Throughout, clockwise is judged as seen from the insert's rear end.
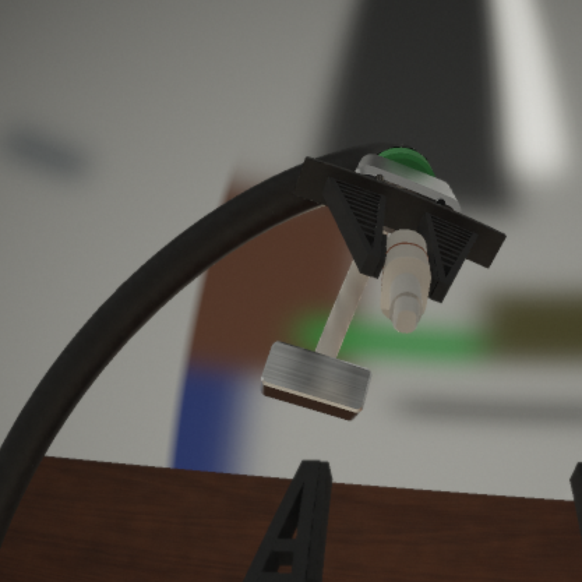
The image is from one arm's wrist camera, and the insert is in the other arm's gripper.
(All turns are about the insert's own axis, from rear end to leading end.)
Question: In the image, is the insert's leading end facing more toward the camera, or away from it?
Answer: toward
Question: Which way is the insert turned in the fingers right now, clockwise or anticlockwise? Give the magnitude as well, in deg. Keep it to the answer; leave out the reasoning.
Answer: clockwise, 16°
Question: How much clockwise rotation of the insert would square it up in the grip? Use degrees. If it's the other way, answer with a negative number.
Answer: -16
